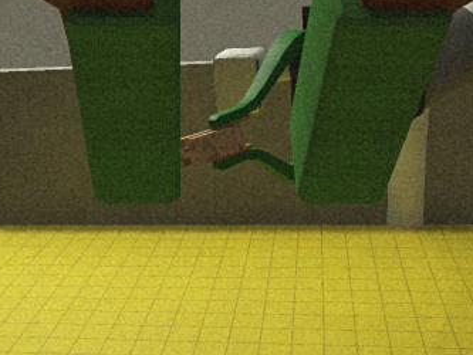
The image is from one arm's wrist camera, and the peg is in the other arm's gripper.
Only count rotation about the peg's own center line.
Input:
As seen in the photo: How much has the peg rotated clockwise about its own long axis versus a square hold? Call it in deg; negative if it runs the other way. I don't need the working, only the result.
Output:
-11
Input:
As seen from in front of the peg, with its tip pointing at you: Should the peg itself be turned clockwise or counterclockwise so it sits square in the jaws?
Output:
clockwise
